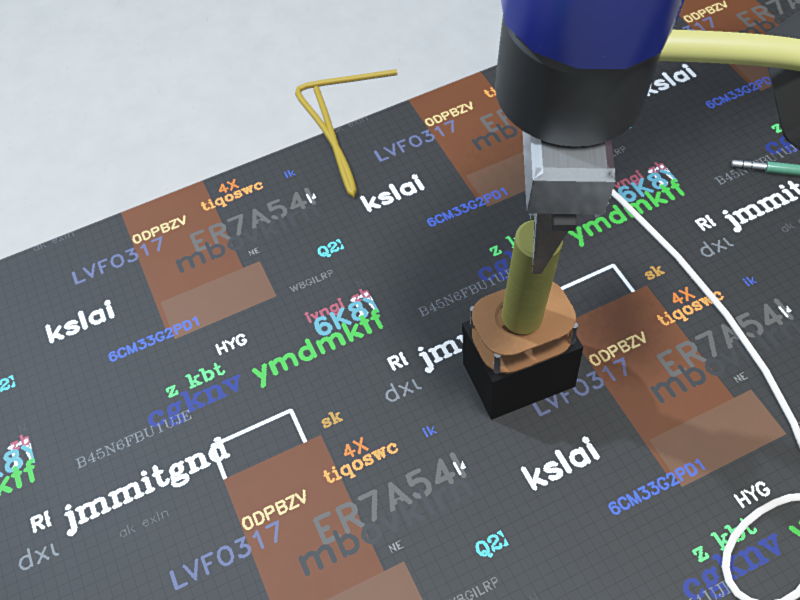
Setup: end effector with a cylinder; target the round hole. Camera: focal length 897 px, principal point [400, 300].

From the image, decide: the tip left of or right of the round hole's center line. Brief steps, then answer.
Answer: Tip at [521, 317], round hole at [518, 316]
Gap along the axis ≈ 2.1 mm
Pushed straight in, it lands at [521, 319]
Its miss has a component of 3.7 px right
Scale that way ≈ 1.43 px/mm
Offset = 3.7 / 1.43 = 2.6 mm
Answer: Right

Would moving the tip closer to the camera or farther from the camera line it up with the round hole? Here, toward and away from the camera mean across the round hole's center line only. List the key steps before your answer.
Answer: Tip at [521, 317], round hole at [518, 316]
Gap along the axis ≈ 2.1 mm
Pushed straight in, it lands at [521, 319]
Its miss has a component of 2.2 px closer to the camera
Scale that way ≈ 1.21 px/mm
Offset = 2.2 / 1.21 = 1.8 mm
Answer: Farther

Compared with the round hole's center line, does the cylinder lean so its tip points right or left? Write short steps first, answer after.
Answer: Tip at [521, 317]
50 mm back along its center line: [530, 280]
If it were straight, that would be at [525, 277]
The difference has a component of 5.0 px right
At about 1.55 px/mm, that's 5.0 / 1.55 = 3.2 mm
Its top leans asin(3.2 / 50) = 4° that way, so its tip points left
Answer: Left

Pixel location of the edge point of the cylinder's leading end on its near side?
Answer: [520, 332]

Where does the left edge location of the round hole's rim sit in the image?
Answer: [497, 314]

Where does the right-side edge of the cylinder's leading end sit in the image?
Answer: [539, 319]

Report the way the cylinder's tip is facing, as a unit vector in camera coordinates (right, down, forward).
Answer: [0.01, 0.50, 0.86]

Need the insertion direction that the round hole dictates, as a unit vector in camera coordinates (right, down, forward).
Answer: [0.07, 0.54, 0.84]

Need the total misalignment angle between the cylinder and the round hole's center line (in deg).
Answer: 4°
